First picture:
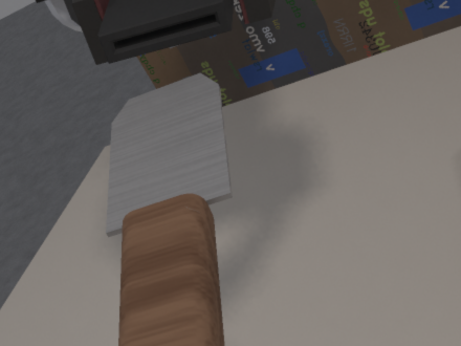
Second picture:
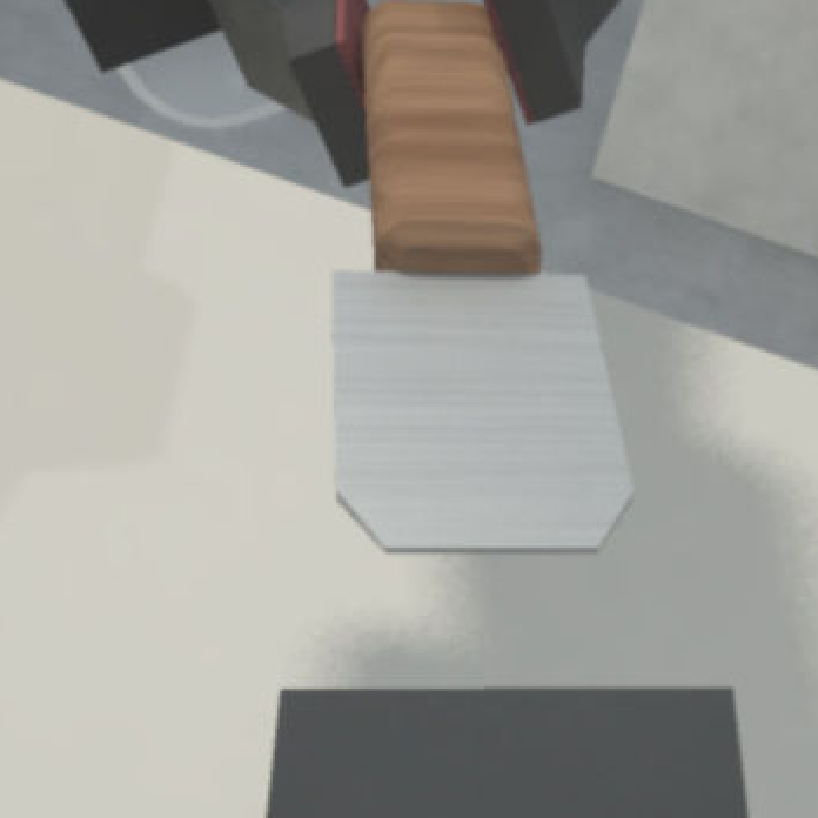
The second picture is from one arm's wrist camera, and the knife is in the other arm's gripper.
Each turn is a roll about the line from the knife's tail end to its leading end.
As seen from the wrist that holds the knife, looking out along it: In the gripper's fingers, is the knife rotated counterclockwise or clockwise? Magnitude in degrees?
counterclockwise, 22°

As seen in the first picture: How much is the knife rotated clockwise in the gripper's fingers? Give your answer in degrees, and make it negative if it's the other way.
-22

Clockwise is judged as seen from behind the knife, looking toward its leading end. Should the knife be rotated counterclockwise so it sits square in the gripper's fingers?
no
